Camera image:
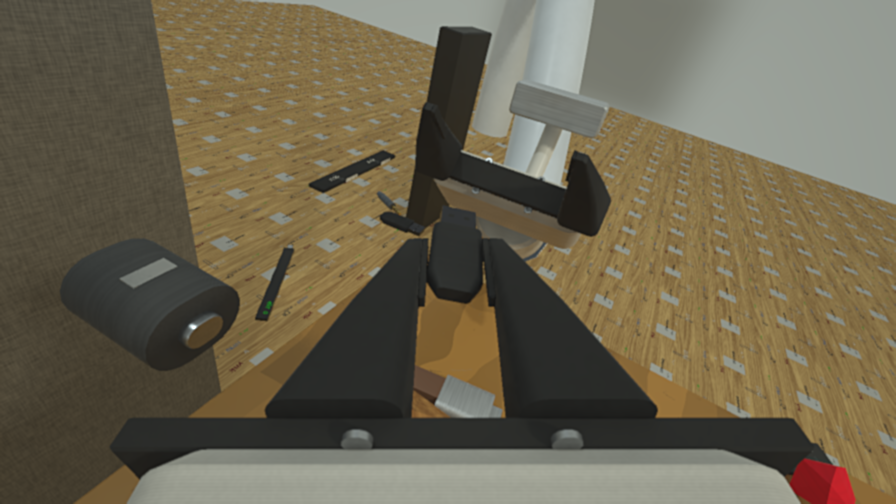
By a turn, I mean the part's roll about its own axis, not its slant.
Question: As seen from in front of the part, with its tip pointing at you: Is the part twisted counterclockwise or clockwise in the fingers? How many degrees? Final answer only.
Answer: counterclockwise, 12 degrees

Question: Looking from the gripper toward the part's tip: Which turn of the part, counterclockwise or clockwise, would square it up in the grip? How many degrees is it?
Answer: counterclockwise, 12 degrees
